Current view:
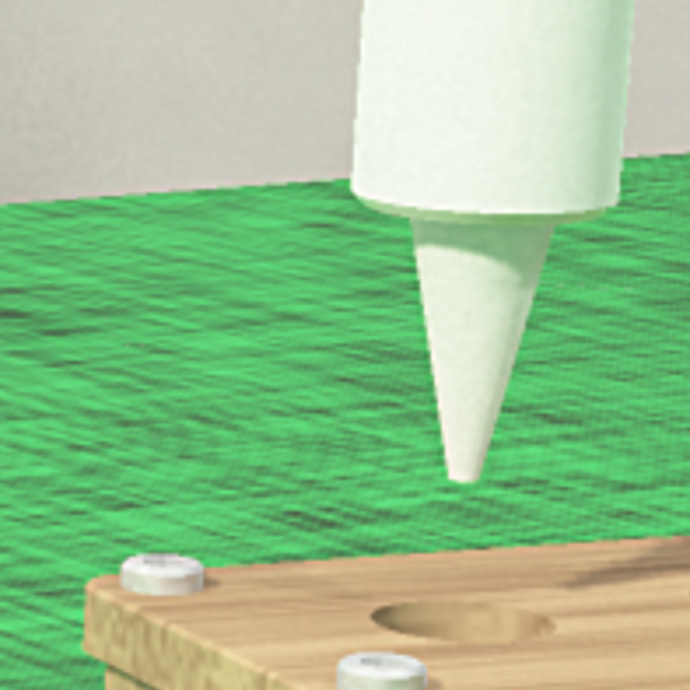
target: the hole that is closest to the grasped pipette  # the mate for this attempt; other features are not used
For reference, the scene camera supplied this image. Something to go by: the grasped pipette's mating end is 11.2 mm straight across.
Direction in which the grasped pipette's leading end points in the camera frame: [-0.02, 0.95, 0.30]
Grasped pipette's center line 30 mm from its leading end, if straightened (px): (492, 80)
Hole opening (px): (463, 621)
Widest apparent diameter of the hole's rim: 185 px
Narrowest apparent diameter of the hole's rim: 40 px
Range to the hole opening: 38.1 cm
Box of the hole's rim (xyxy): [370, 600, 555, 642]
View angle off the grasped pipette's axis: 79°
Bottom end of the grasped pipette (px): (463, 478)
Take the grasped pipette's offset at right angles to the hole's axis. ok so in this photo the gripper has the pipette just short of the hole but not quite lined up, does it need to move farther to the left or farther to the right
farther to the right
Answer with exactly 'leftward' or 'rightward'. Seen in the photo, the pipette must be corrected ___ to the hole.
rightward
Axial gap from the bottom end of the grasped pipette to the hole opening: 10.8 mm
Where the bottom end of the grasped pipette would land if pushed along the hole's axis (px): (453, 617)
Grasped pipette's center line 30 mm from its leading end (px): (492, 80)
